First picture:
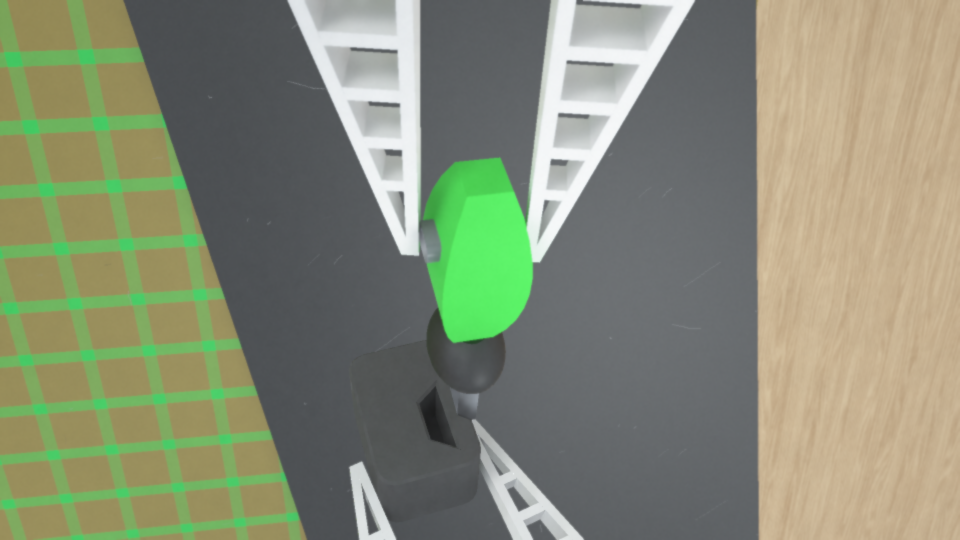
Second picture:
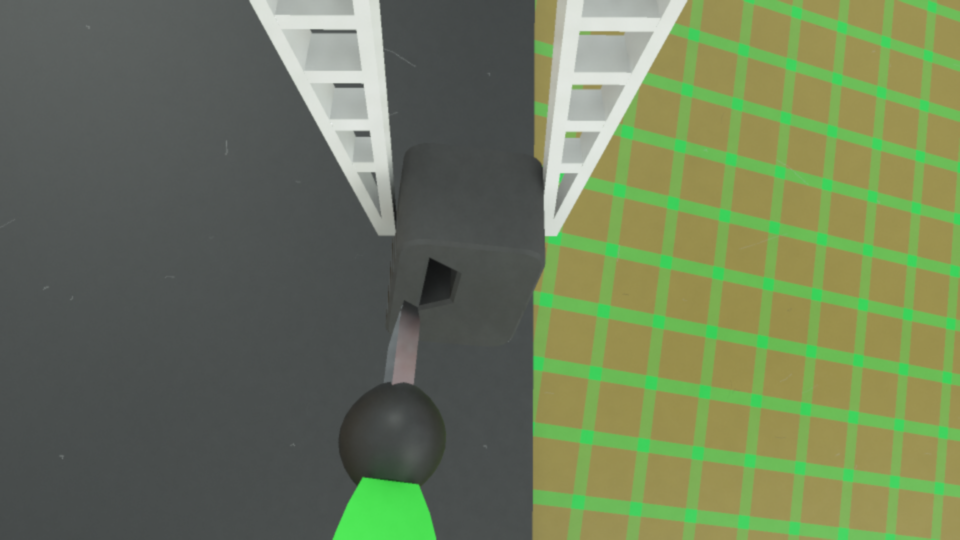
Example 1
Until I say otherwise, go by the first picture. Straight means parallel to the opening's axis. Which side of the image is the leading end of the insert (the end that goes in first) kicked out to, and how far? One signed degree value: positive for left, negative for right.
2°
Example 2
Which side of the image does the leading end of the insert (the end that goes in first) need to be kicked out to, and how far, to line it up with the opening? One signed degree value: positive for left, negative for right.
-2°
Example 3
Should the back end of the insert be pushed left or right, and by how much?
Left, 2°
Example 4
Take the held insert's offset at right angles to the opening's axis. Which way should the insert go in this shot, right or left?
It should go left.
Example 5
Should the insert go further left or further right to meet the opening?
left
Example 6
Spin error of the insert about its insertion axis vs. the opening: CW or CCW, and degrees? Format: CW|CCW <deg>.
CW 4
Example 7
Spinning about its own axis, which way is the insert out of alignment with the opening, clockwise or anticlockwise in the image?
It's out clockwise.
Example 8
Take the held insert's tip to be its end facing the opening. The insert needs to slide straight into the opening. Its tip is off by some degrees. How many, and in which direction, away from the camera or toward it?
2 degrees, toward the camera.
